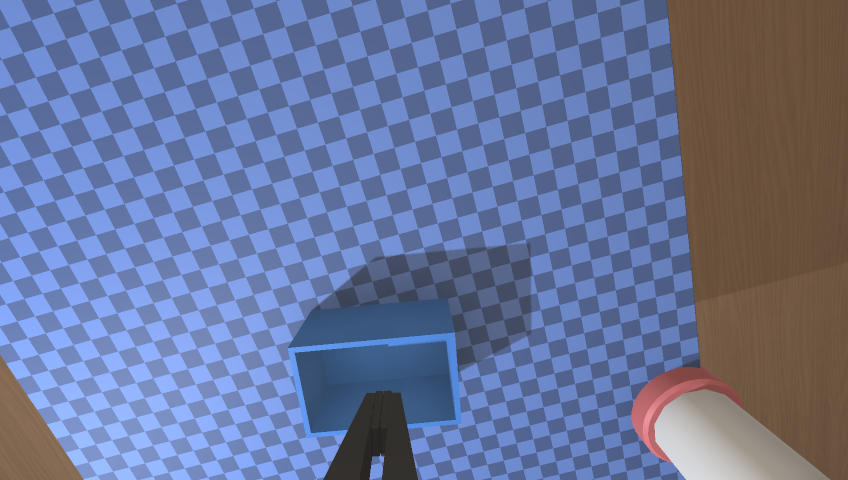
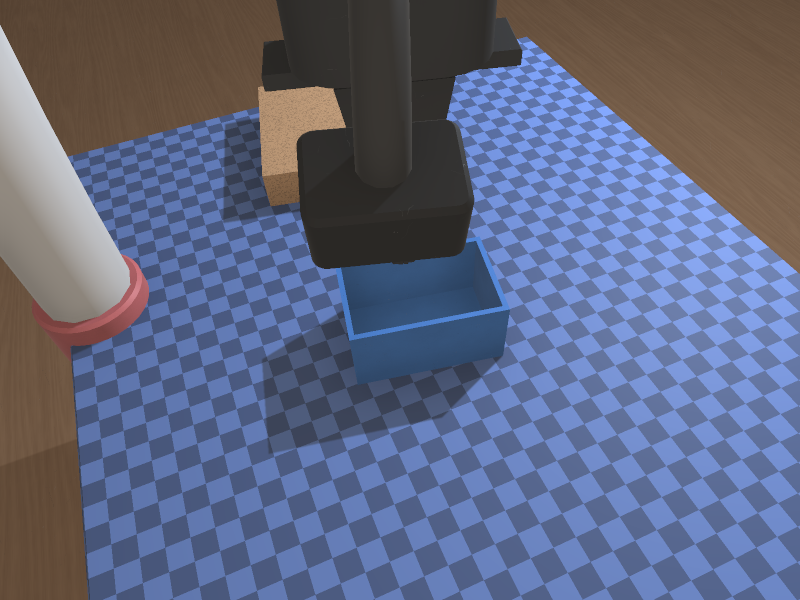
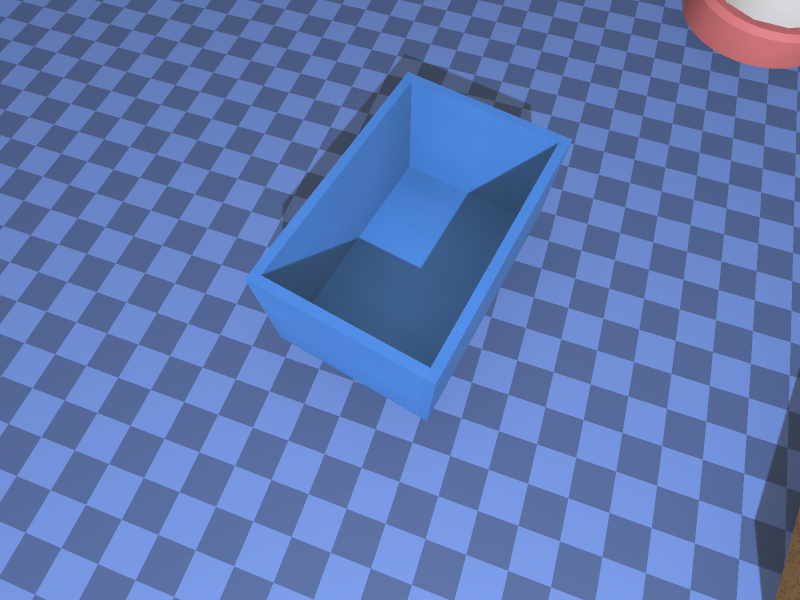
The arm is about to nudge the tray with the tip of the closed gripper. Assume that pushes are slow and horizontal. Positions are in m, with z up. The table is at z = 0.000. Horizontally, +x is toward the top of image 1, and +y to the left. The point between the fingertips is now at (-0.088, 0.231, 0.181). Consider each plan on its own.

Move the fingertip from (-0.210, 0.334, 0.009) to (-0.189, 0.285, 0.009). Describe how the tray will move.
It slides along with almost no turn.

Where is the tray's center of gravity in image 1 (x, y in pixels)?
(382, 359)

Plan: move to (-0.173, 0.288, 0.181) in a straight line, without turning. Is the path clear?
Yes
